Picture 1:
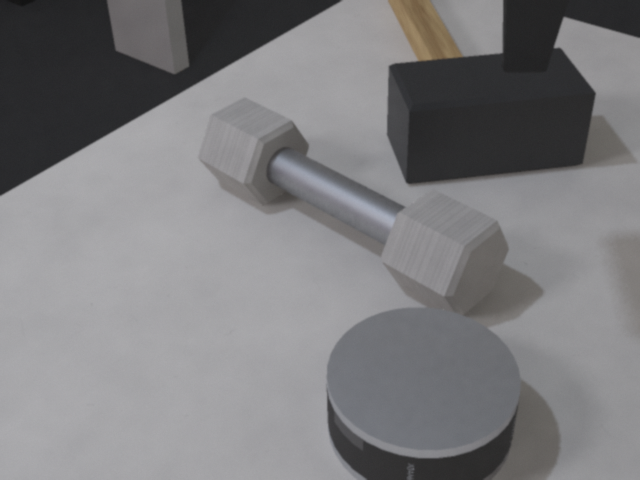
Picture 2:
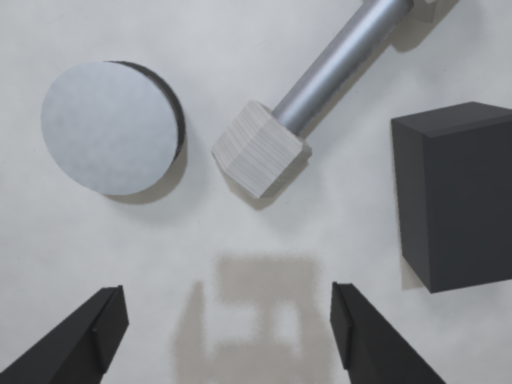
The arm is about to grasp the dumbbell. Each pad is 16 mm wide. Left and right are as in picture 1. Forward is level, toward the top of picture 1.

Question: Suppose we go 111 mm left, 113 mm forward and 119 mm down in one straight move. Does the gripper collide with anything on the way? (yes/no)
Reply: no
